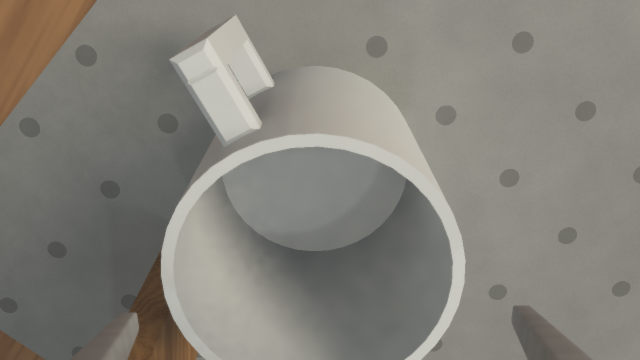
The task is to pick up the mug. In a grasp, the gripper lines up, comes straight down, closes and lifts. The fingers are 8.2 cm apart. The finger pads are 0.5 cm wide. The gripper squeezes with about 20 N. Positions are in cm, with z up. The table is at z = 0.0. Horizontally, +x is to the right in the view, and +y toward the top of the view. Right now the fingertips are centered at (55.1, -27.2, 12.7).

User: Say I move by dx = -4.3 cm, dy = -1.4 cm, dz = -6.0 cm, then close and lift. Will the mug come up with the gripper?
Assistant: Yes.

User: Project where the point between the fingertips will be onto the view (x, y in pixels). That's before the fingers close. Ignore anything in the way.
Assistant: (188, 244)

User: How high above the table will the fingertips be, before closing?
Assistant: 6.7 cm
